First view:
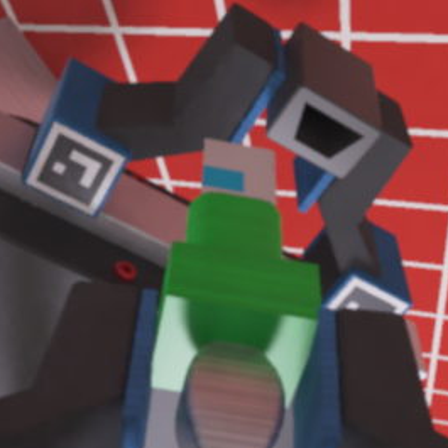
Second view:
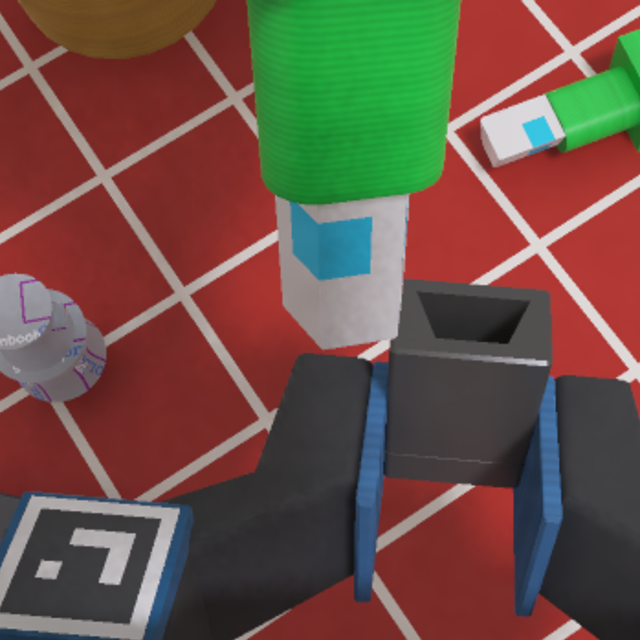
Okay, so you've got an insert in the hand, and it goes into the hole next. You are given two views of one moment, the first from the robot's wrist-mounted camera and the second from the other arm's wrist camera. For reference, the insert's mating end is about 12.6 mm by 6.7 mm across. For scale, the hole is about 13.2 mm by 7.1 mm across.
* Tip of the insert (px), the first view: [235, 160]
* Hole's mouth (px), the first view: [323, 134]
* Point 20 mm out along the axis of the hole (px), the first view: [327, 201]
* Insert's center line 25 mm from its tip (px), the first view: [233, 246]
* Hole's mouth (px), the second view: [472, 318]
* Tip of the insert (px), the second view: [351, 322]
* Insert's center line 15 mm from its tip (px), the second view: [352, 192]
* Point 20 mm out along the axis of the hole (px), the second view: [496, 162]
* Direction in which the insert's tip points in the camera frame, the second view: [-0.04, 0.59, 0.81]
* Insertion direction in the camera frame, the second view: [-0.04, 0.56, 0.83]
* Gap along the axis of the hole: 6.7 mm
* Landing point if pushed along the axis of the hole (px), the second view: [351, 367]
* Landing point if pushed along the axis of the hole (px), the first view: [237, 139]
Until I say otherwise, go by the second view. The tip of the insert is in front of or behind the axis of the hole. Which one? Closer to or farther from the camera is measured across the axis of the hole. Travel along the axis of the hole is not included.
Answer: In front
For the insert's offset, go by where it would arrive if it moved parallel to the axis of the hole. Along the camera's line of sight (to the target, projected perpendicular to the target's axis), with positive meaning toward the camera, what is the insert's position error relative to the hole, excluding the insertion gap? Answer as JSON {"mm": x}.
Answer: {"mm": 8.9}
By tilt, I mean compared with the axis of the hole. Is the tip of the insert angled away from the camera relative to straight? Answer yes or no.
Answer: no
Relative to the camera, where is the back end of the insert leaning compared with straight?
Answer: Away from the camera
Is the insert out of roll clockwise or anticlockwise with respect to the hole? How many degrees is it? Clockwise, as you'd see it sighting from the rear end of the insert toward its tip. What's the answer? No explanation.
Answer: 20° anticlockwise
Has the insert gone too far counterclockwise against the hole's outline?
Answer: Yes
